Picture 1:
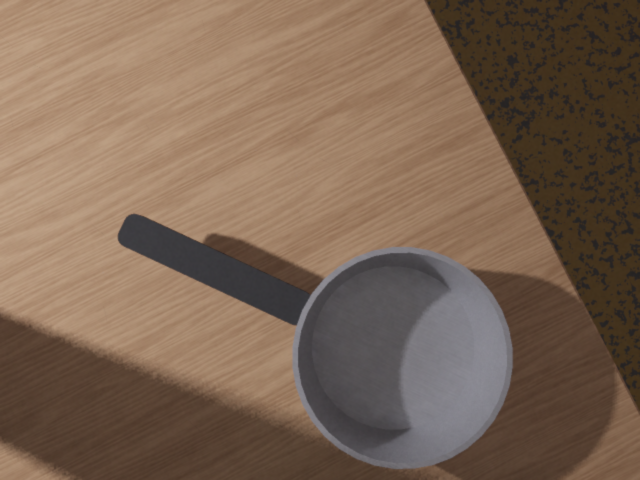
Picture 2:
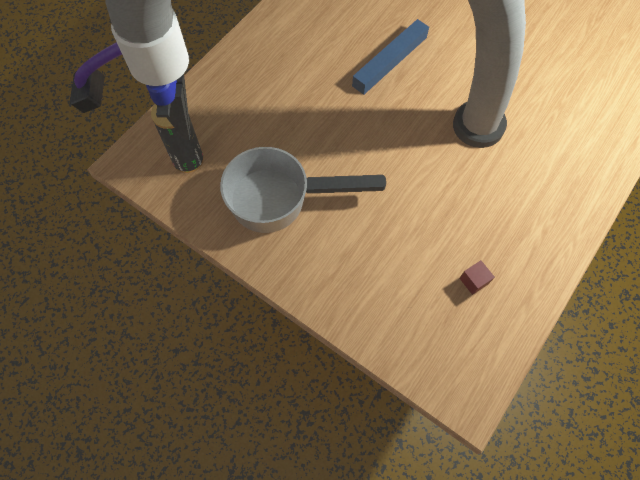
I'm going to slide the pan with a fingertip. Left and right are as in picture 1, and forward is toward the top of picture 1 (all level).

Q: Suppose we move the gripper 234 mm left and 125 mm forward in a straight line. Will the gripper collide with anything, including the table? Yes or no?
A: No
